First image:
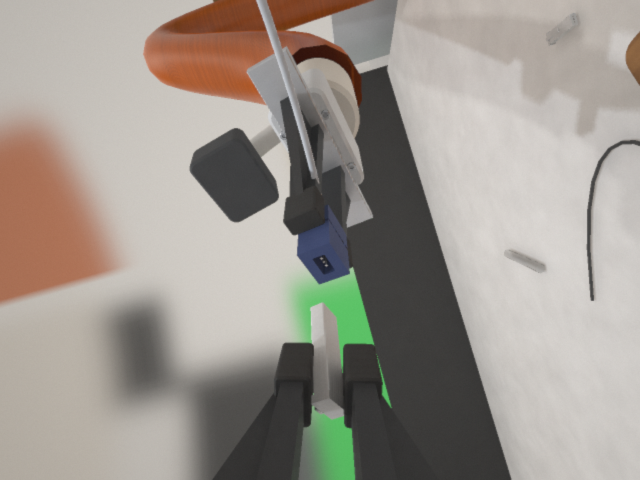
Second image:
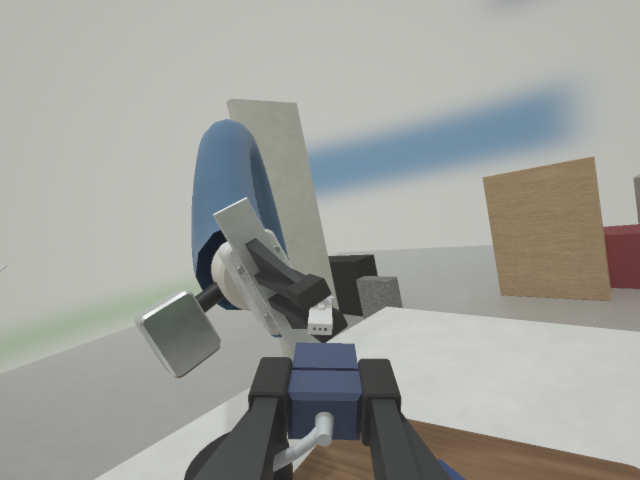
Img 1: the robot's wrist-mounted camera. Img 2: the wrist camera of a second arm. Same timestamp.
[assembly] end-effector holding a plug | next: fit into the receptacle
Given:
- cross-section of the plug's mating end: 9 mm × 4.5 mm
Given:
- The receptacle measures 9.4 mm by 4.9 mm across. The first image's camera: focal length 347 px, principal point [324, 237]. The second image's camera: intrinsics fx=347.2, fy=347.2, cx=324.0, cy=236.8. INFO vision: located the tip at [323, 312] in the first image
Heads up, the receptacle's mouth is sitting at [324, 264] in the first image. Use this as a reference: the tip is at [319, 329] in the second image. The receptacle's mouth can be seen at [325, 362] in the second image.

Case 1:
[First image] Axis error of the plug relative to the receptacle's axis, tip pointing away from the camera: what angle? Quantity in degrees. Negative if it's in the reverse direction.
+1
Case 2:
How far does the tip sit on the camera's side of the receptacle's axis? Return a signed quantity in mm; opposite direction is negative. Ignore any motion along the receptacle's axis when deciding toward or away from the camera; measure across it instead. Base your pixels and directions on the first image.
+2
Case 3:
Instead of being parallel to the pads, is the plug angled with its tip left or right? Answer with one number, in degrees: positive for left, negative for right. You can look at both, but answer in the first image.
+5
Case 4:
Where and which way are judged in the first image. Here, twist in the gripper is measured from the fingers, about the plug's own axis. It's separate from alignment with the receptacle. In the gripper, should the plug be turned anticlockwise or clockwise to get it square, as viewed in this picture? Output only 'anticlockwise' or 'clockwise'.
clockwise
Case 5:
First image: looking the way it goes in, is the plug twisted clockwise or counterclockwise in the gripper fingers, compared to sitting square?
counterclockwise
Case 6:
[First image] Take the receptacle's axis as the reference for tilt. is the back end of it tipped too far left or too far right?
right
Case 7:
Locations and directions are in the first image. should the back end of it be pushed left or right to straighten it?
left
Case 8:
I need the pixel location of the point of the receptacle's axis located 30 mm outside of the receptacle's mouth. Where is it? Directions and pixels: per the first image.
[325, 336]
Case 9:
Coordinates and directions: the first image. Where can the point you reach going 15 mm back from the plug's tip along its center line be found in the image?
[326, 355]
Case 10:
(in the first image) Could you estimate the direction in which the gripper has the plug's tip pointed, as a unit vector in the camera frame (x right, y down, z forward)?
[-0.06, -0.64, 0.77]
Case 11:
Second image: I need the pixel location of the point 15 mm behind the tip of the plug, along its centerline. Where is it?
[320, 313]
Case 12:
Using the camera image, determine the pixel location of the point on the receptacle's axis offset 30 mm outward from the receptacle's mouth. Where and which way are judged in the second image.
[325, 318]
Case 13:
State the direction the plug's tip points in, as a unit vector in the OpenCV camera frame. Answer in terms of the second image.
[-0.01, 0.16, -0.99]
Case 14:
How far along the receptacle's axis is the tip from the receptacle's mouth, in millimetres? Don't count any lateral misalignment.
22 mm
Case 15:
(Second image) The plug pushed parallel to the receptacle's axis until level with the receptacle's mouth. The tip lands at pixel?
[318, 364]
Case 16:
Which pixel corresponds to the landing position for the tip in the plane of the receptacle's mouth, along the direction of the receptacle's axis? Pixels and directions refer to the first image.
[322, 260]
